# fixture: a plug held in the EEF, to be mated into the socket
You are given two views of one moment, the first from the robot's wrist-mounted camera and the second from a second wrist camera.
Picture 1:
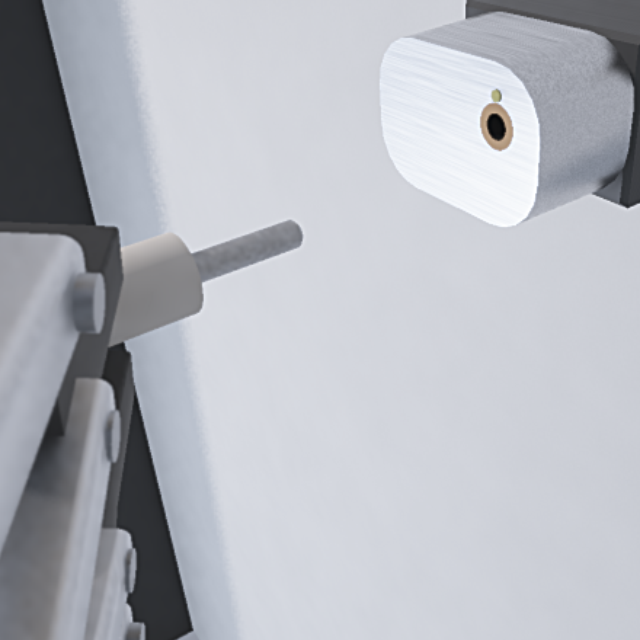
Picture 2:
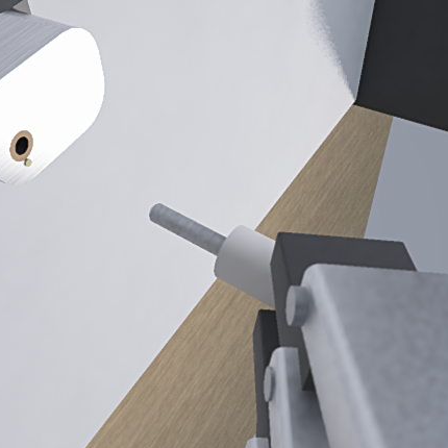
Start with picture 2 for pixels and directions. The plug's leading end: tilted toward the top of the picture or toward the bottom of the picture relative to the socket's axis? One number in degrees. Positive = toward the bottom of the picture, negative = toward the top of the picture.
-5.0
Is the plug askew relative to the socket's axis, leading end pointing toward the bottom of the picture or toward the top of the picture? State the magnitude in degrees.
Up, 5.0 deg
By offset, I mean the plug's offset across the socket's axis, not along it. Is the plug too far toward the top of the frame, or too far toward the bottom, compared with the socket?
Too far toward the bottom
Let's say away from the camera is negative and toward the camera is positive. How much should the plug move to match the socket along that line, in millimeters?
-4.8 mm
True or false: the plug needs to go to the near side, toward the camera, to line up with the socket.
False
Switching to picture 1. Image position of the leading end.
[297, 232]
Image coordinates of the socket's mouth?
[496, 127]
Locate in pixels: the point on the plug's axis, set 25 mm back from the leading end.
[132, 291]
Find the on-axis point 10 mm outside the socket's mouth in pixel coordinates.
[446, 145]
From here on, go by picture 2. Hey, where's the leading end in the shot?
[153, 210]
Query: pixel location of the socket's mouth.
[21, 145]
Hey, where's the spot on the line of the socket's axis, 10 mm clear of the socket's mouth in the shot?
[55, 159]
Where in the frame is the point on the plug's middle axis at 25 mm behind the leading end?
[262, 268]
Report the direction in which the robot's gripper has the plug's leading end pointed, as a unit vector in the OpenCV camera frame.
[-0.82, -0.44, 0.36]
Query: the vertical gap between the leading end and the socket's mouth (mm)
39.9 mm
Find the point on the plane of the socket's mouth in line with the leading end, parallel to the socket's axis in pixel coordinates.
[4, 150]
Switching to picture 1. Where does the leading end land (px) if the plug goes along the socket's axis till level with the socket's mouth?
[517, 149]
